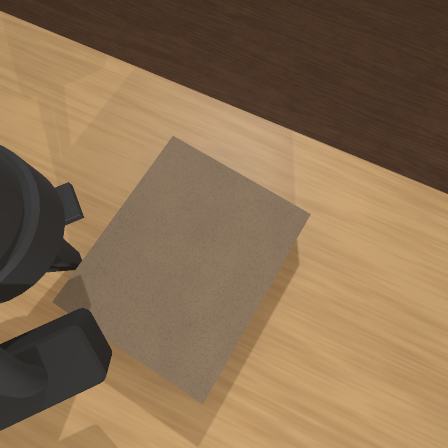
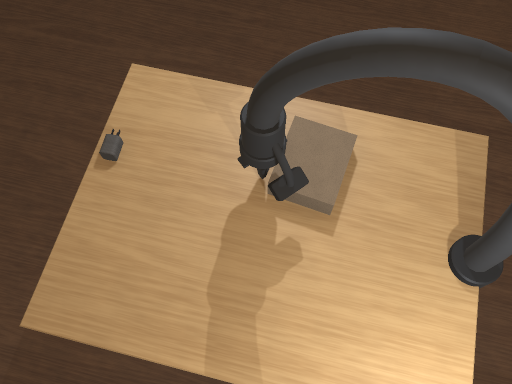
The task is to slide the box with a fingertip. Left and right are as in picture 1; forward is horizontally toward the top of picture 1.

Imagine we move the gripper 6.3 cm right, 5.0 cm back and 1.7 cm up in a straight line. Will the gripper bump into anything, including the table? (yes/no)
yes
